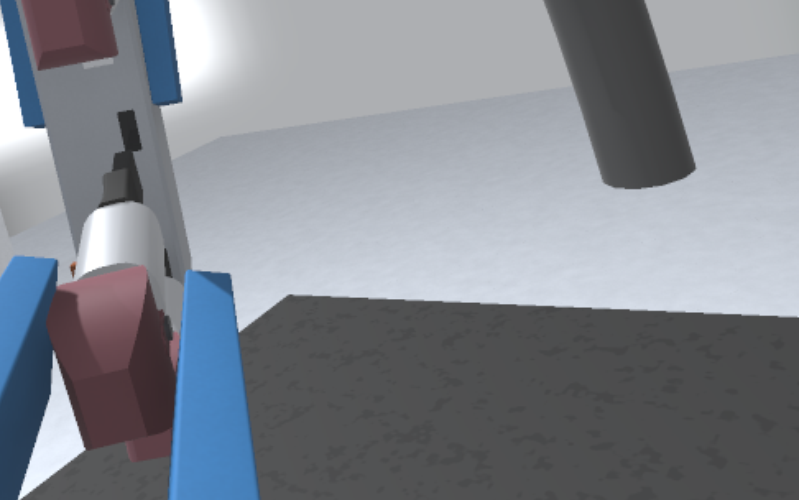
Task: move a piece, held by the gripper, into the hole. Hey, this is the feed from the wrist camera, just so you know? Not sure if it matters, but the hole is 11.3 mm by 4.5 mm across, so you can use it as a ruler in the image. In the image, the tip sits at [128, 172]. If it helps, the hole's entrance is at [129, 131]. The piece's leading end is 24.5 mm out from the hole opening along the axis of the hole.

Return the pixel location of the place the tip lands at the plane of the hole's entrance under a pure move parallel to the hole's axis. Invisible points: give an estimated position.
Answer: [135, 137]
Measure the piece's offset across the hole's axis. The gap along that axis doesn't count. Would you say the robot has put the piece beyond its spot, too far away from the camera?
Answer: Yes
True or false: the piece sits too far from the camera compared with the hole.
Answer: True
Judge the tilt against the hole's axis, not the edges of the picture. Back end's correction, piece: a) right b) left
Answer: b
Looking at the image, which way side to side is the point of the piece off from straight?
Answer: Left
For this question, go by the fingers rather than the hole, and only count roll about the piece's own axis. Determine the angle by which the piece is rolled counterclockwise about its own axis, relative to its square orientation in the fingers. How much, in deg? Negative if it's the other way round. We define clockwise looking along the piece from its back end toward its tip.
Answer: 18
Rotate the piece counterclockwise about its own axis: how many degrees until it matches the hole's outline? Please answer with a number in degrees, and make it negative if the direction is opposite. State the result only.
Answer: -3
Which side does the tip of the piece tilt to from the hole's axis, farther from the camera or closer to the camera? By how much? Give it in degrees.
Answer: 1° closer
